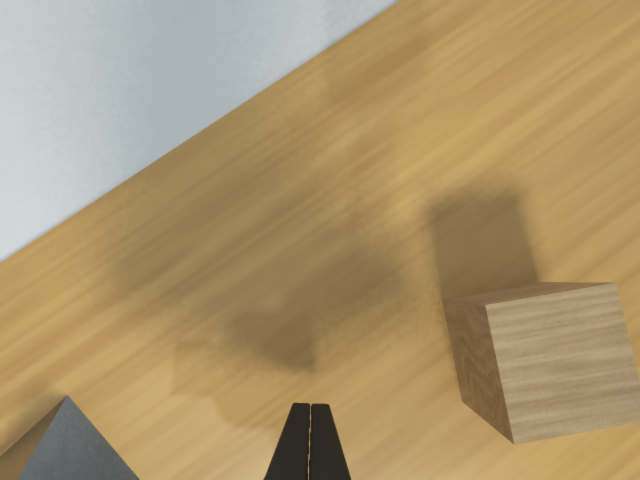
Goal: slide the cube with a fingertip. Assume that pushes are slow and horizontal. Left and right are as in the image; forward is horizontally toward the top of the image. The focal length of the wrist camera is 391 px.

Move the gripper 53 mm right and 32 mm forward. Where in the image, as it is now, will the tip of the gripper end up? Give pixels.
(481, 303)

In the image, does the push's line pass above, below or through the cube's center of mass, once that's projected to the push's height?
Above it

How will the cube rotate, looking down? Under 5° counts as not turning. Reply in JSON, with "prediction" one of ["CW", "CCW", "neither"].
{"prediction": "CW"}

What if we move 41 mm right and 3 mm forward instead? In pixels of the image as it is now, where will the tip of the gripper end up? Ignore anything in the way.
(446, 403)

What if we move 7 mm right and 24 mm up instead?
(338, 447)

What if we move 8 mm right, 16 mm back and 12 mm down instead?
(336, 451)
